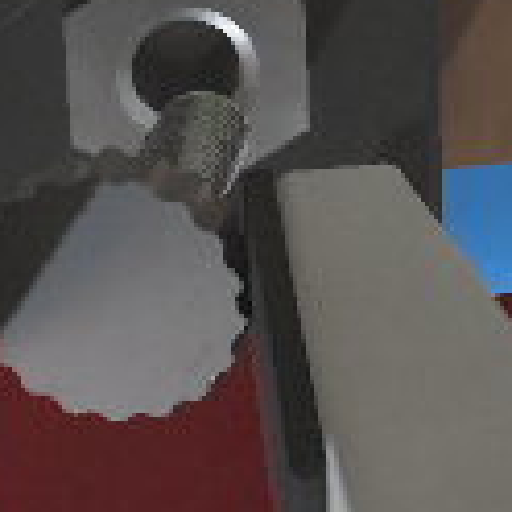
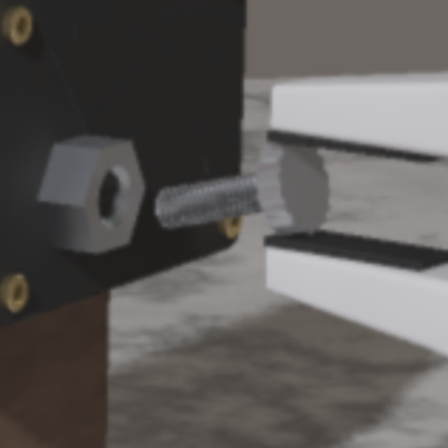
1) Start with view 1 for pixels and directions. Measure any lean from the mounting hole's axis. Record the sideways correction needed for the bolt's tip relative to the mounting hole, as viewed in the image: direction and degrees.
Left, 15.2°

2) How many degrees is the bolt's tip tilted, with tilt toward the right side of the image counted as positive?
15.2°

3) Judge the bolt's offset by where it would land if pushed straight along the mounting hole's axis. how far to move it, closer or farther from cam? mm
closer, 1 mm

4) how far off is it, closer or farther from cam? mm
farther, 1 mm
